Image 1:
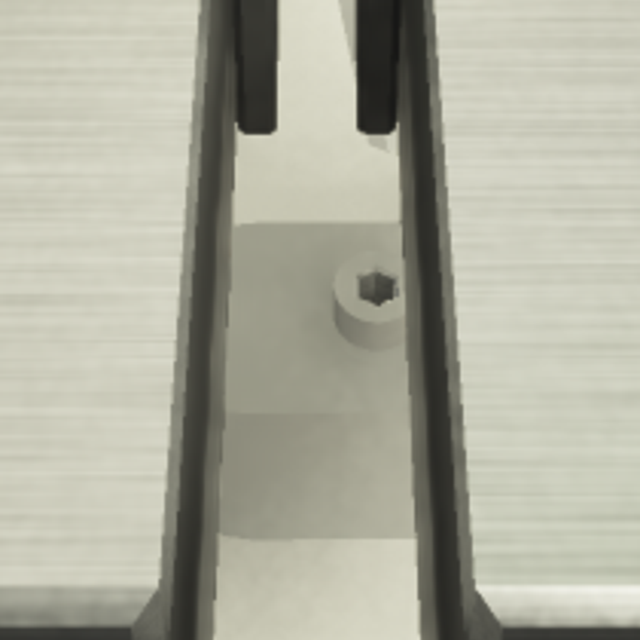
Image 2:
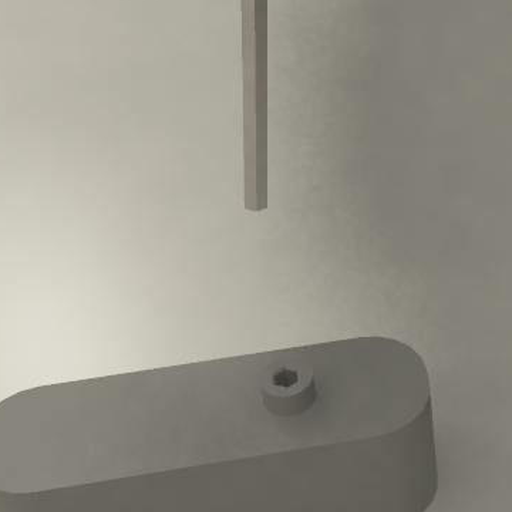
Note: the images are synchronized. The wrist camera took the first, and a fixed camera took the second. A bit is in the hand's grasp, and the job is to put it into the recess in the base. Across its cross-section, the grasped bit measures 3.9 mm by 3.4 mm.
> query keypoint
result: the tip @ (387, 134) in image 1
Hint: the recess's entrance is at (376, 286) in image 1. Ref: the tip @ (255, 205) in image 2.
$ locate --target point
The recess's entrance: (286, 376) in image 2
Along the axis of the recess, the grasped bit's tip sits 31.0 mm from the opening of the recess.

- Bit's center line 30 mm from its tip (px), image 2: (254, 22)
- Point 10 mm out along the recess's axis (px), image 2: (278, 333)
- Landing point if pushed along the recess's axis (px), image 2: (282, 349)
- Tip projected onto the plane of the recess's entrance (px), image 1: (379, 341)
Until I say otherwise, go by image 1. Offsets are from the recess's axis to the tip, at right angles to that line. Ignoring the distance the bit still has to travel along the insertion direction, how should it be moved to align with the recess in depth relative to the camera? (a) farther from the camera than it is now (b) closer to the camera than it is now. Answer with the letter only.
a
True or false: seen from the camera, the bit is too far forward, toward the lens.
True
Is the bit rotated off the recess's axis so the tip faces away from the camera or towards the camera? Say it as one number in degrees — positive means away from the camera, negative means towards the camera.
7
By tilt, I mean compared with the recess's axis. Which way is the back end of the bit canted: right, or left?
It's canted left.
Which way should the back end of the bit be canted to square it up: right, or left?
It should be canted right.
